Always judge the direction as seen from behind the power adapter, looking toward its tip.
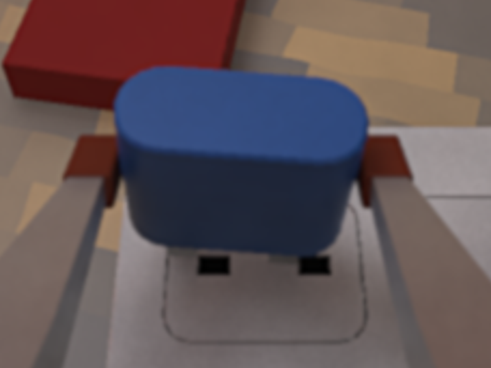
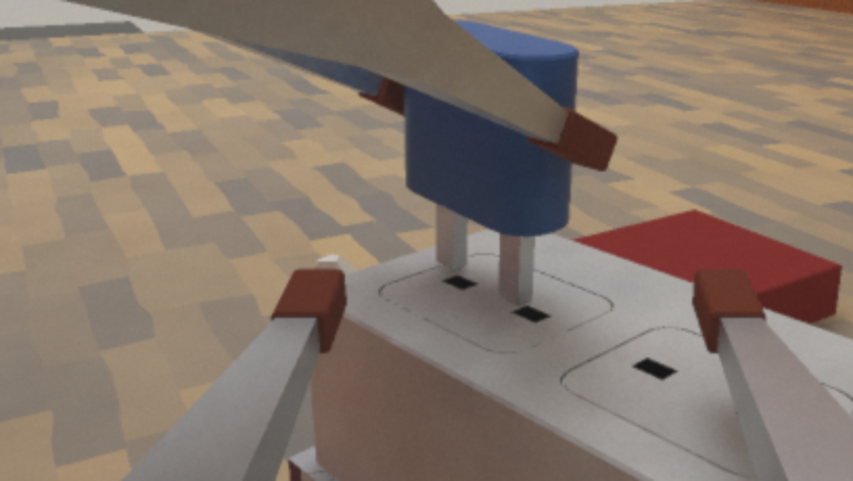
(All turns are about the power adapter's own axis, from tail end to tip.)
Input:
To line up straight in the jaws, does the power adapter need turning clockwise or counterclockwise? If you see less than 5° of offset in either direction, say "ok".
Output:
ok
